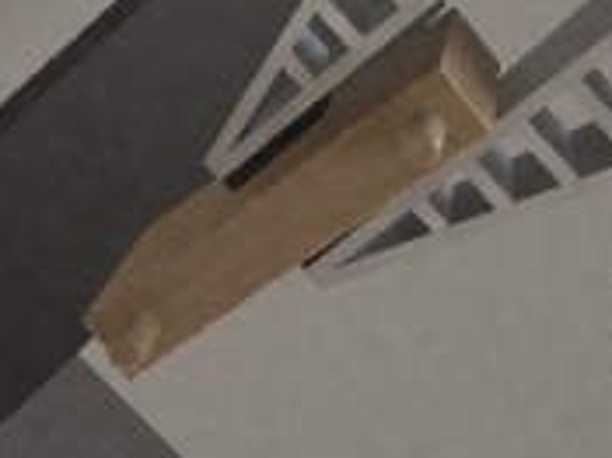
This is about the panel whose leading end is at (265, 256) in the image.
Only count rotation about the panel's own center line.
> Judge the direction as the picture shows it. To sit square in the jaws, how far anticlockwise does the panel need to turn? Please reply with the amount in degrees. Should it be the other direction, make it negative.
4
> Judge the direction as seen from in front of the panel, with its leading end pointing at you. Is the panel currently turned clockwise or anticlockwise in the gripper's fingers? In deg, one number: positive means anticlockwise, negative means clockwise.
-4
